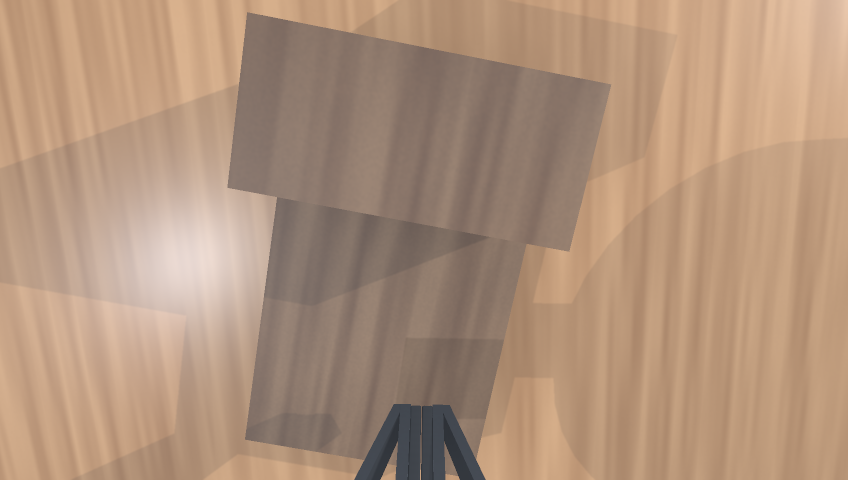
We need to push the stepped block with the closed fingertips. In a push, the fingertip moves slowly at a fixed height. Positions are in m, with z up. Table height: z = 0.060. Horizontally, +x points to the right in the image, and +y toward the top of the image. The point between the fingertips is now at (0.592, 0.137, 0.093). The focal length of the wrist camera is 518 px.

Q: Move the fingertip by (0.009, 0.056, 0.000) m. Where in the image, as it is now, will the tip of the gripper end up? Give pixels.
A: (469, 145)

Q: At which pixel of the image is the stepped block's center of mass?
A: (400, 230)

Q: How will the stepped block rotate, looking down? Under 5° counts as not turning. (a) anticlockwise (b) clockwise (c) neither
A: a
